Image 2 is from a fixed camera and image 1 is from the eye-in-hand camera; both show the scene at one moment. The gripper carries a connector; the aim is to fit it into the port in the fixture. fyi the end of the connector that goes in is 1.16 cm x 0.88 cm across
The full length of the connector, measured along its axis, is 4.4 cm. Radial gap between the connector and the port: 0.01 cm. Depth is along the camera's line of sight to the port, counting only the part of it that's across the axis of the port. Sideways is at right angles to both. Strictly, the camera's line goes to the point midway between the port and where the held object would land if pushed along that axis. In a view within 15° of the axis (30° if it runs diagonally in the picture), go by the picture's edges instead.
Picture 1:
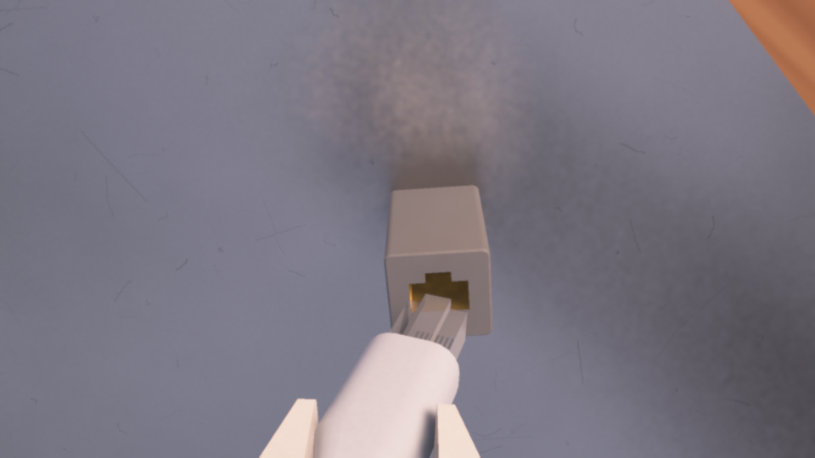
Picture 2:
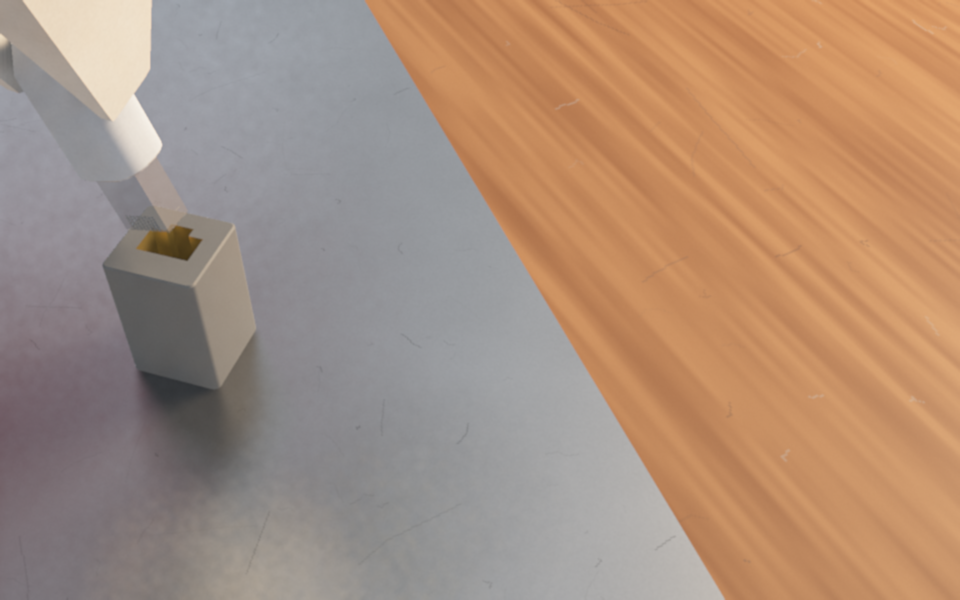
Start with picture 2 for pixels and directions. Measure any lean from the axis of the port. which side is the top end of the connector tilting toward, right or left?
left

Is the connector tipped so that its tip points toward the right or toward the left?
Its tip points toward the right.

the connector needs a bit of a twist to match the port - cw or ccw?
ccw

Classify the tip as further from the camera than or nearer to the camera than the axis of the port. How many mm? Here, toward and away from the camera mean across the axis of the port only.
0 mm

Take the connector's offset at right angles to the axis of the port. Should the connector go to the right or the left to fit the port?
It should go to the right.

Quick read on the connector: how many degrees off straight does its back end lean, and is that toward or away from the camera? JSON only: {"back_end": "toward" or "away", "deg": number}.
{"back_end": "away", "deg": 11}

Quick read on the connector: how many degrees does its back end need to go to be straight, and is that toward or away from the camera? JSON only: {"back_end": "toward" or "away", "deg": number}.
{"back_end": "toward", "deg": 11}
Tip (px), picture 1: (437, 319)
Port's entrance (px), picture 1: (439, 296)
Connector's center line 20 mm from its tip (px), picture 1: (404, 384)
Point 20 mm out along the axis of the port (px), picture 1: (442, 356)
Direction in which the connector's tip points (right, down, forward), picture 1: [0.32, -0.45, 0.84]
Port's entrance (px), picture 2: (169, 244)
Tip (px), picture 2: (157, 221)
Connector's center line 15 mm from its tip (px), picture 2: (121, 161)
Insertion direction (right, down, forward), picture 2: [-0.01, 0.69, 0.72]
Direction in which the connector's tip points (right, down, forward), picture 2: [0.29, 0.72, 0.63]
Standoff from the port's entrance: 7 mm
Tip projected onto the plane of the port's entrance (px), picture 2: (164, 246)
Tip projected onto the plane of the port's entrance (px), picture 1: (436, 300)

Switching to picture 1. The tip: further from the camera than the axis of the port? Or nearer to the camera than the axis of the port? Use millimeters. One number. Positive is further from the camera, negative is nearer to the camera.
1

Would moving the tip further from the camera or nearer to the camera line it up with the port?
Nearer
